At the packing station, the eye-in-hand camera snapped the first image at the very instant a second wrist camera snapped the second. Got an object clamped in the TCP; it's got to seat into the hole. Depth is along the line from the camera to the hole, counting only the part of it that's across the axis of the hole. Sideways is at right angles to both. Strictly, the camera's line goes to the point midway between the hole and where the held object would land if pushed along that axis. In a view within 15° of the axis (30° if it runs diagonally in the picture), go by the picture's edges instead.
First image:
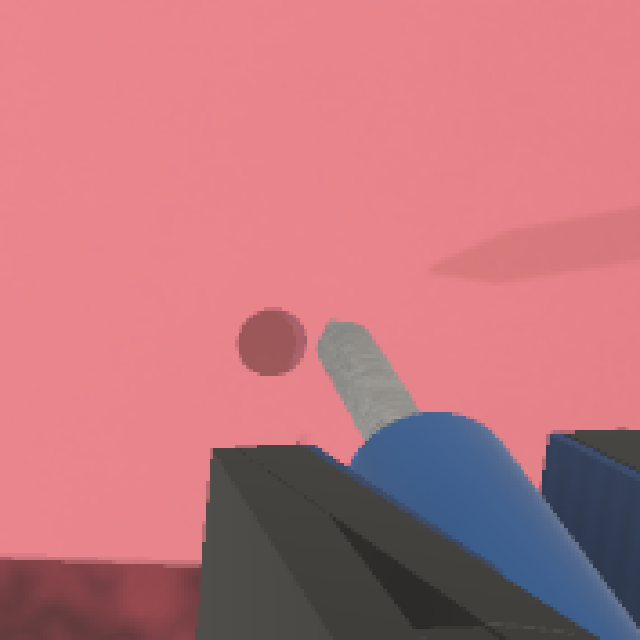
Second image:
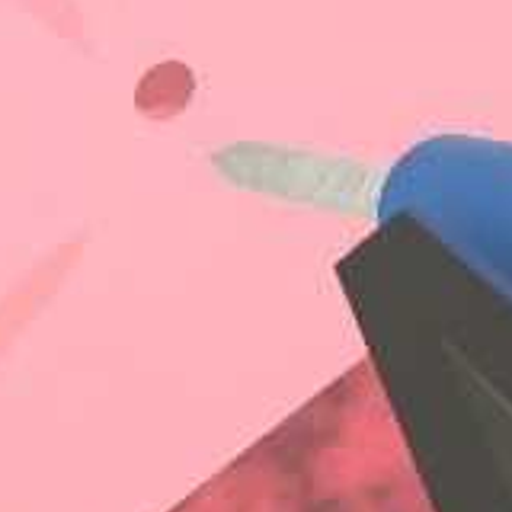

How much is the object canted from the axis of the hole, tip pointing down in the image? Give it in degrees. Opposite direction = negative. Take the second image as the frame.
+12
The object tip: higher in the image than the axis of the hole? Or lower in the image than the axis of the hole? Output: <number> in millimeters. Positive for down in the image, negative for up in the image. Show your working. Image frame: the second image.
Tip at [211, 156], hole at [164, 91]
Gap along the axis ≈ 7.9 mm
Pushed straight in, it lands at [159, 113]
Its miss has a component of 20.2 px down in the image
Scale that way ≈ 13.56 px/mm
Offset = 20.2 / 13.56 = 1.5 mm
Answer: +1.5
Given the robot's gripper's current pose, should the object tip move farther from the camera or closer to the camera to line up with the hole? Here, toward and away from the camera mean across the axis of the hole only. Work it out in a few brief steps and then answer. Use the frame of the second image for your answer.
The second image: tip at [211, 156], hole at [164, 91]
The first image: tip at [331, 323], hole at [272, 342]
Let g be the gap along the axis, d the offset away from the second image's camera, and s the offset downward in the second image
s ≈ 1.5 mm
In the second image it looks 5.6 mm out along the axis: 0.61 g + 0.79 d - 0.01 s = 5.6
In the first image it looks -1.2 mm across the axis (down is positive): -0.99 d - 0.14 s = -1.2
Solving: g = 7.9 mm, d = 1.0 mm
Answer: closer
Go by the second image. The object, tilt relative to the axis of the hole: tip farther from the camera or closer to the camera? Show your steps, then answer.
Tip at [211, 156]
30 mm back along its center line: [442, 208]
If it were straight, that would be at [465, 370]
The difference has a component of 104.9 px closer to the camera
At about 12.51 px/mm, that's 104.9 / 12.51 = 8.4 mm
Its tail end leans asin(8.4 / 30) = 16° that way, so its tip points farther from the camera
Answer: farther
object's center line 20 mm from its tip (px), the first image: [389, 421]
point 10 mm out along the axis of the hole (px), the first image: [322, 341]
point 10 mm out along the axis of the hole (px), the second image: [232, 146]
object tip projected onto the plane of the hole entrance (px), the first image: [290, 325]
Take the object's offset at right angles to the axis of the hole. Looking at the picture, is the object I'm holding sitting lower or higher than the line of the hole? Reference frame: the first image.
higher
